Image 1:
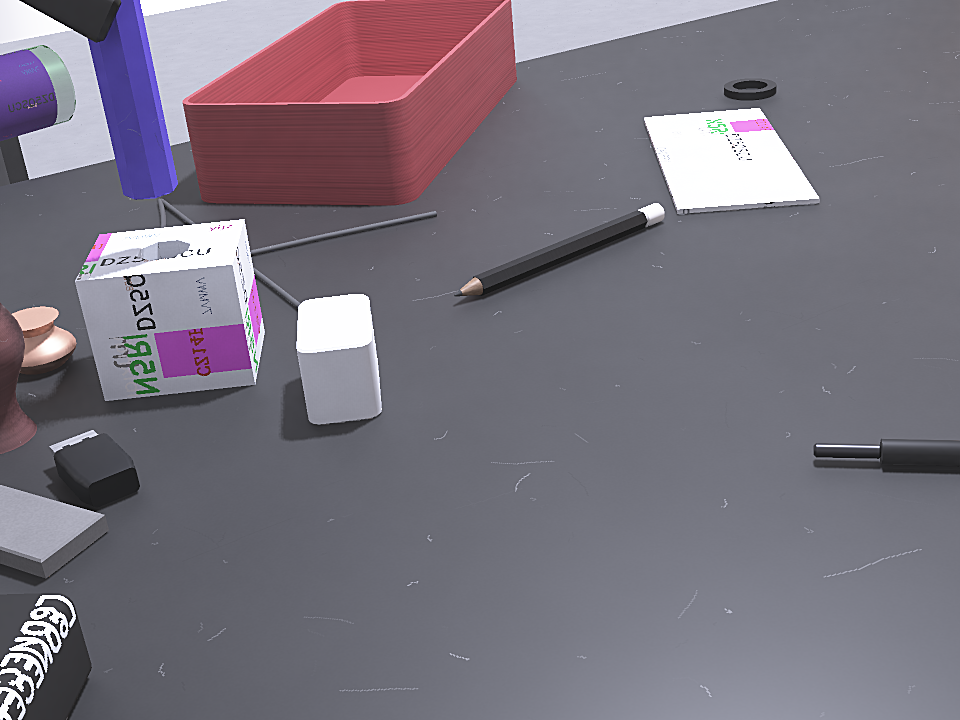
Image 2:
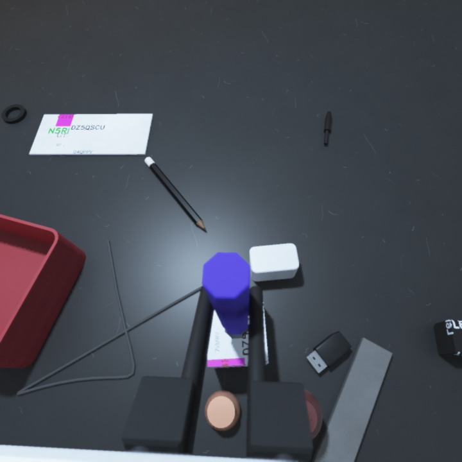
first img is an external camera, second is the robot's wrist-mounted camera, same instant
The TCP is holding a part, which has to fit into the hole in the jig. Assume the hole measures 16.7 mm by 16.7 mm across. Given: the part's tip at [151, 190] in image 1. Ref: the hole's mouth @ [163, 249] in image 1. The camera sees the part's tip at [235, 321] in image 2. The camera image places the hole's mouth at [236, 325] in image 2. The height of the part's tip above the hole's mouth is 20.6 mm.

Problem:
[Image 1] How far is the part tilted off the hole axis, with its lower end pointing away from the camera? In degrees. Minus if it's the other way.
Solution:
0
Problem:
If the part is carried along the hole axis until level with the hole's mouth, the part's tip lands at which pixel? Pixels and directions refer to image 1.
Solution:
[163, 249]
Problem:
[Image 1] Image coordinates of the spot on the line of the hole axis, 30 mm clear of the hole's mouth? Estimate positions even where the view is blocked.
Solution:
[145, 163]
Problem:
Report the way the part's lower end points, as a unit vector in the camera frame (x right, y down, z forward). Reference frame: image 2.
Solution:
[0.03, 0.42, 0.91]
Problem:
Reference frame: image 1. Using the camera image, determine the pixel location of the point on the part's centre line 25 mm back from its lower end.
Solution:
[135, 116]
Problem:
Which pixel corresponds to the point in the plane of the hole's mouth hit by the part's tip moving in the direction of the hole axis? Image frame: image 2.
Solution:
[236, 325]
